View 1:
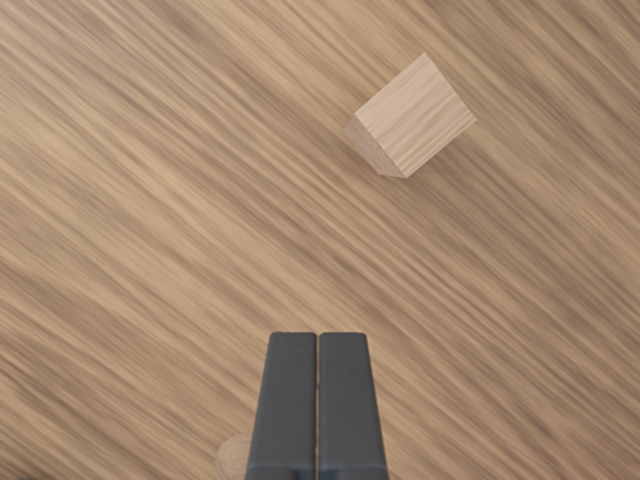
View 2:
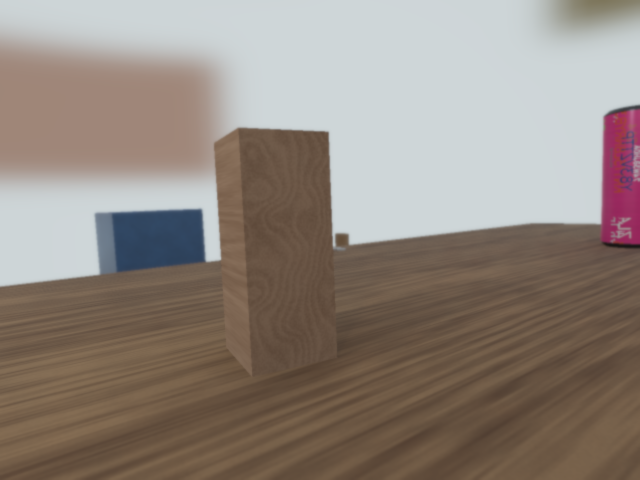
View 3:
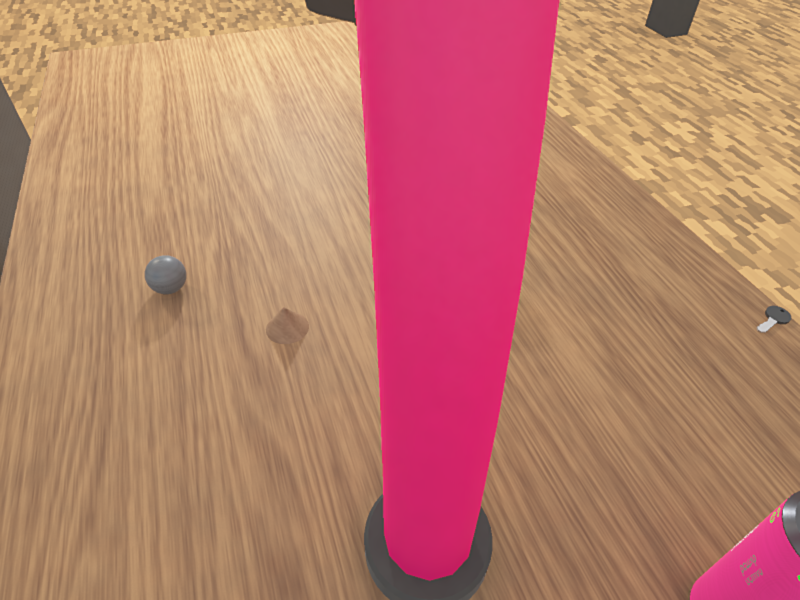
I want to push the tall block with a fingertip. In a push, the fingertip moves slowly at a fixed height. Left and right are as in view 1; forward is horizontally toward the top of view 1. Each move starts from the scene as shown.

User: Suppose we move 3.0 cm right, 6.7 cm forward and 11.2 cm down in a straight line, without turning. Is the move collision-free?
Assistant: No.

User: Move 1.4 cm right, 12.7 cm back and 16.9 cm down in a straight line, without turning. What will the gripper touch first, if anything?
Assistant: The table

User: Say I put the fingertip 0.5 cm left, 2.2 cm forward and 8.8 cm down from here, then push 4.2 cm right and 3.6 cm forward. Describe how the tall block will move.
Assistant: It starts to tip over.

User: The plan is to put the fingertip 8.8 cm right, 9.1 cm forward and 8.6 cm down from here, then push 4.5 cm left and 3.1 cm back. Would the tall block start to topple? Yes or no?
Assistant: Yes

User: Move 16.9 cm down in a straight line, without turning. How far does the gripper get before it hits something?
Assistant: About 15.9 cm

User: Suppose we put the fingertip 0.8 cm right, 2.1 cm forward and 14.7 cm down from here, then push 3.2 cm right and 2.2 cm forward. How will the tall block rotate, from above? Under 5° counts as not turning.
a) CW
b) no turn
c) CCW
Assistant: c
